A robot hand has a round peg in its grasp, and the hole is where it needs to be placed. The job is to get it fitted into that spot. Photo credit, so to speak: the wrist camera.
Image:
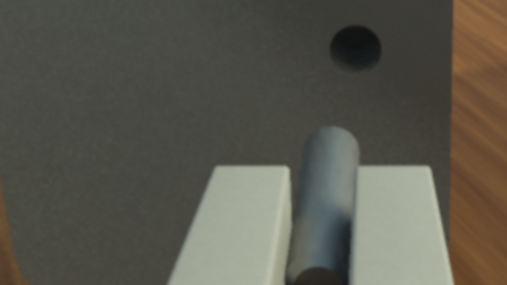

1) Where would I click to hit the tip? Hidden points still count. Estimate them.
(331, 149)
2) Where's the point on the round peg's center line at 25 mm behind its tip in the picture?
(320, 266)
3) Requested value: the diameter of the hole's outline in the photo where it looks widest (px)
52 px
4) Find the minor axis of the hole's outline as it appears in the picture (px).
49 px
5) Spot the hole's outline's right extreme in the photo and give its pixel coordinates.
(381, 49)
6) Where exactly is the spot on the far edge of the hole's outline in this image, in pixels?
(355, 74)
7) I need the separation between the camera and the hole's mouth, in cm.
15.2 cm
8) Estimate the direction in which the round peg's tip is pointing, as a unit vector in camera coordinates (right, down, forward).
[0.00, -0.47, 0.88]
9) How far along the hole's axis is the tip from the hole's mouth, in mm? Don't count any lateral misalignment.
20.4 mm
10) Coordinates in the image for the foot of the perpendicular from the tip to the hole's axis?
(358, 119)
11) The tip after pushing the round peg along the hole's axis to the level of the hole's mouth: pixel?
(331, 76)
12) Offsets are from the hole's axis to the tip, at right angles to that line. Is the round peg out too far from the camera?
Yes
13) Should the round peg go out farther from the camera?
No
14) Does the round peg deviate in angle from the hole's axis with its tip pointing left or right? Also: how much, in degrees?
right, 2.2°
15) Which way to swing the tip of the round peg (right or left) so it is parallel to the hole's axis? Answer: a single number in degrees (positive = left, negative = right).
2.2
